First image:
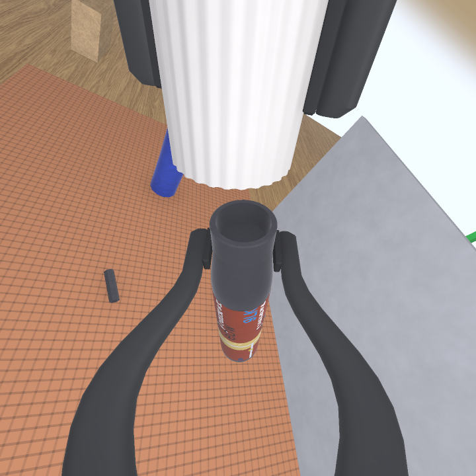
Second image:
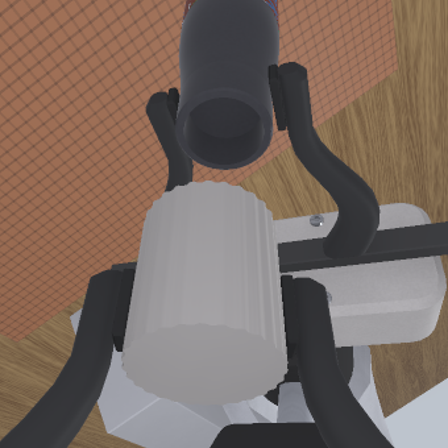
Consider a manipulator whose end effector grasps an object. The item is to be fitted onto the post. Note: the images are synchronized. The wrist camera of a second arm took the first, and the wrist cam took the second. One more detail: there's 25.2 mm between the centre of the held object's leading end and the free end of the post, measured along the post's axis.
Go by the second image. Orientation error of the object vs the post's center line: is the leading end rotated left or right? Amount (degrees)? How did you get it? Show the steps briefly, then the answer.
Leading end at (209,233)
30 mm back along its center line: (204,361)
If it were straight, that would be at (199,368)
The difference has a component of 4.9 px right
At about 5.98 px/mm, that's 4.9 / 5.98 = 0.8 mm
Its tail end leans asin(0.8 / 30) = 2° that way, so its leading end points left
=> 2° left
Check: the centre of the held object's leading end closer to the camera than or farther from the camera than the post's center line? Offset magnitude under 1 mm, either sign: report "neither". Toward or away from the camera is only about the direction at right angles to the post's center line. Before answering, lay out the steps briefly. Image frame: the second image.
The second image: leading end at (209,233), post at (223,133)
The first image: leading end at (232,156), post at (243,220)
Let g be the gap along the axis, d the offset away from the second image's camera, and s the offset to the right in the second image
s ≈ -1.6 mm
In the second image it looks 19.6 mm out along the axis: 0.61 g + 0.79 d + 0.01 s = 19.6
In the first image it looks 14.7 mm out along the axis: 0.71 g - 0.67 d - 0.22 s = 14.7
Solving: g = 25.2 mm, d = 5.3 mm
=> farther
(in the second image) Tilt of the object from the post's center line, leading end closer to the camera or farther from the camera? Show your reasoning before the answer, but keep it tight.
If it were straight, the object would be seen about 49° from end-on
It's seen about 45° from end-on
Its tail end leans 49 - 45 = 4° closer to the camera, so its leading end points farther from the camera
=> farther
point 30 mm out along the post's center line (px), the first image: (246,127)
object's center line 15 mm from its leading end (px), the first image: (235,80)
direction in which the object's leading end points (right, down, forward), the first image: [-0.07, 0.71, 0.70]
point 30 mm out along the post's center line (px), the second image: (217,234)
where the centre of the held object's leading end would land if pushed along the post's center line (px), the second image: (215,151)
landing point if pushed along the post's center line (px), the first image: (233,230)
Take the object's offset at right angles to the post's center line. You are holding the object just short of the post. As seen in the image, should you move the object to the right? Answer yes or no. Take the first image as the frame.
Yes
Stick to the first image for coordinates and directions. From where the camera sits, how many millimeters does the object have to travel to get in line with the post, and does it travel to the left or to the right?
3.2 mm, to the right
